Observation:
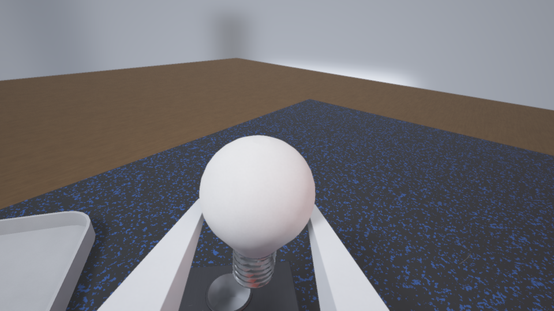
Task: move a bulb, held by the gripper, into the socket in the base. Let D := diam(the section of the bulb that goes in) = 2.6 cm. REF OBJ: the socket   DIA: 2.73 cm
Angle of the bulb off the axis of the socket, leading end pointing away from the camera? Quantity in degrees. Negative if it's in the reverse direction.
-1
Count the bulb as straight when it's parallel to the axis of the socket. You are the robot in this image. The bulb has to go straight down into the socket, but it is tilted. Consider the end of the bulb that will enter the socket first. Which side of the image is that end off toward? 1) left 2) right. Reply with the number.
1
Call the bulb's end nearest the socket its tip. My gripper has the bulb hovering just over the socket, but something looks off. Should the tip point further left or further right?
Further right.
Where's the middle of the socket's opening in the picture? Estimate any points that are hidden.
(229, 291)
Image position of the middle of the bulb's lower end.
(253, 271)
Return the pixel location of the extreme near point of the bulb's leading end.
(254, 288)
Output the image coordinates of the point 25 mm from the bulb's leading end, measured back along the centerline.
(255, 241)
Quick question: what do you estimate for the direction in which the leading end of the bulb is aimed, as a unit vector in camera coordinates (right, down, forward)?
[-0.08, 0.89, 0.44]
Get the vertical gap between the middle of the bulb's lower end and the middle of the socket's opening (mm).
19.2
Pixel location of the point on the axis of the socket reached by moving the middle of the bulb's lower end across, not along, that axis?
(228, 271)
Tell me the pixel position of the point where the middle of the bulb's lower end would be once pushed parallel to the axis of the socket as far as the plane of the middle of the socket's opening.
(253, 291)
